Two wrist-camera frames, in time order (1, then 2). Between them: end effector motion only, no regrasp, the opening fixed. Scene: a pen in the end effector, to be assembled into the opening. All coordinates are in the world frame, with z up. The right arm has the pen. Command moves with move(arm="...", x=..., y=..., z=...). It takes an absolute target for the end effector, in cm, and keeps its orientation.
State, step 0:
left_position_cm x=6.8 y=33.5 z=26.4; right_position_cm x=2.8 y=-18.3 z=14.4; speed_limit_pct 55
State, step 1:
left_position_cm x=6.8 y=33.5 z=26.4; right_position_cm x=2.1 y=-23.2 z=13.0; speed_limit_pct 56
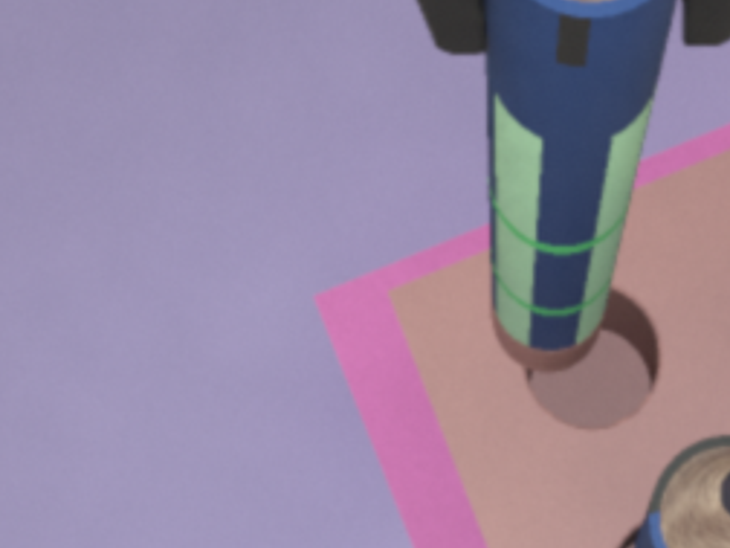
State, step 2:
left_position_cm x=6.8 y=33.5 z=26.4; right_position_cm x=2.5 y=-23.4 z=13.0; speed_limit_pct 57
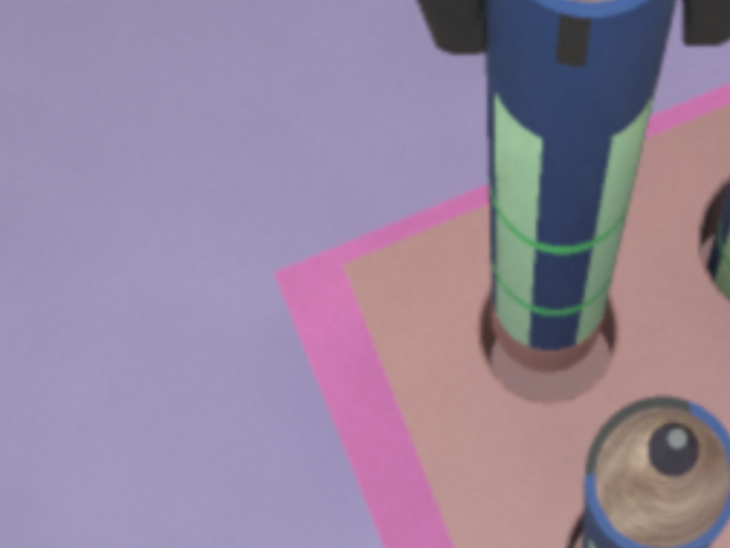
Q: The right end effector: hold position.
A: move(arm="right", x=2.5, y=-23.4, z=13.0)
